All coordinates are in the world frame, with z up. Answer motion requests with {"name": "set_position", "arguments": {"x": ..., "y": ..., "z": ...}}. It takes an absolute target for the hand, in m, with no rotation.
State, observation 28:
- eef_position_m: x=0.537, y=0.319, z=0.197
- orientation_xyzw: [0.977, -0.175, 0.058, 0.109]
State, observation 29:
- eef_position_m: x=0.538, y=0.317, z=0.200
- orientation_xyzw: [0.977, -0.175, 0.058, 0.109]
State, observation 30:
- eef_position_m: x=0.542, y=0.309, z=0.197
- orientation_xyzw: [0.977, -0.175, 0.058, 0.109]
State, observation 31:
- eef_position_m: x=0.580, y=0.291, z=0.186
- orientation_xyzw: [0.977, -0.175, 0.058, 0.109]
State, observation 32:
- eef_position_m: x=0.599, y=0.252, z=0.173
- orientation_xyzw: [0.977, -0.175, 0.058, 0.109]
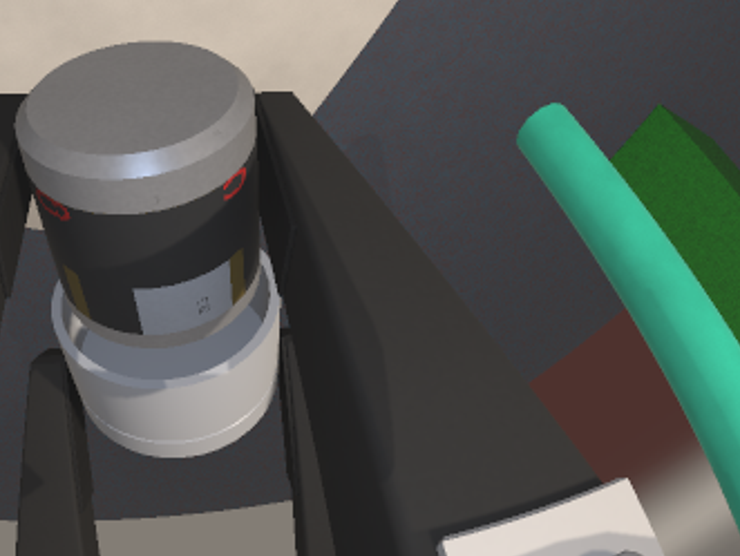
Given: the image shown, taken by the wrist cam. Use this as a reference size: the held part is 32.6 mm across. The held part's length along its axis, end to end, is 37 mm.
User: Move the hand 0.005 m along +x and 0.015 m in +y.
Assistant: {"name": "set_position", "arguments": {"x": 0.604, "y": 0.267, "z": 0.173}}

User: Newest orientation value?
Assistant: [0.977, -0.175, 0.058, 0.109]

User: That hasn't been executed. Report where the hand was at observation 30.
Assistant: x=0.542, y=0.309, z=0.197
